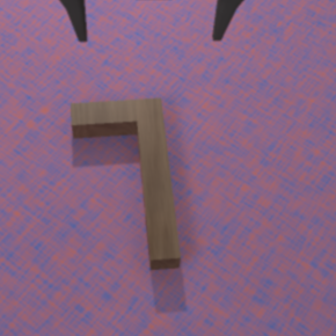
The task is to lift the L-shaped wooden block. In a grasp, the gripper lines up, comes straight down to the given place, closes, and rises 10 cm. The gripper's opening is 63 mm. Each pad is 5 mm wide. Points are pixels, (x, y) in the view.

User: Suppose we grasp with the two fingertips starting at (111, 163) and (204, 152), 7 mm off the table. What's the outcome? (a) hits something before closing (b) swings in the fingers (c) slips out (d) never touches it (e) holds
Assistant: e
